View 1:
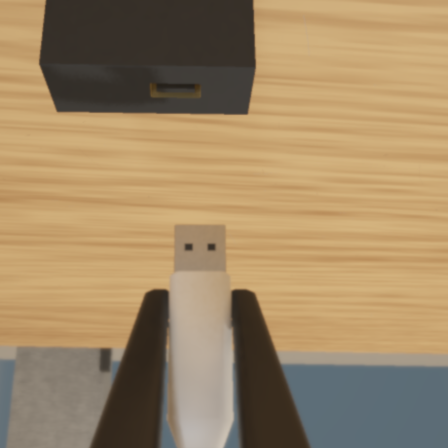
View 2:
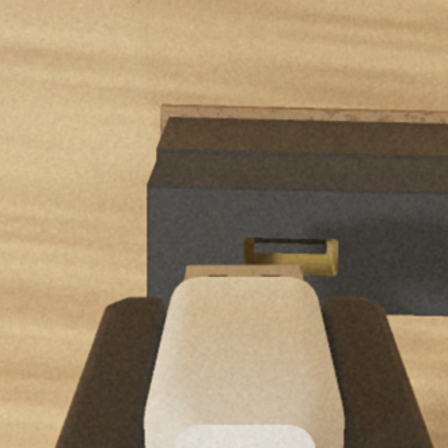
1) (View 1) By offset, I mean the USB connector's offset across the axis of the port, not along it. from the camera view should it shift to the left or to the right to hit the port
to the left

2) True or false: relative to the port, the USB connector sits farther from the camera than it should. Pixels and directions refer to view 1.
True

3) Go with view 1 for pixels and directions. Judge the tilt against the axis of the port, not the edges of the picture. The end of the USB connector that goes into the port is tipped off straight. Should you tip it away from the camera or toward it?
away
